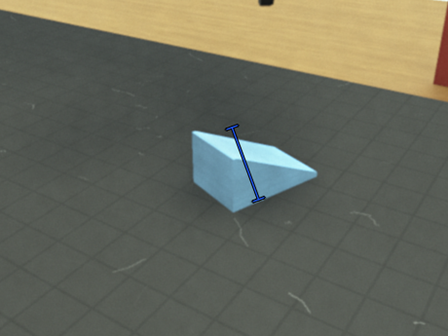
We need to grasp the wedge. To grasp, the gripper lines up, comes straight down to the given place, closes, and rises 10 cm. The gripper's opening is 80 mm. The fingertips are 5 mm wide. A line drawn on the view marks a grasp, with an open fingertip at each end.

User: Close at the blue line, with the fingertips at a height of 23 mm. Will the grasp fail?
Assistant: Yes.
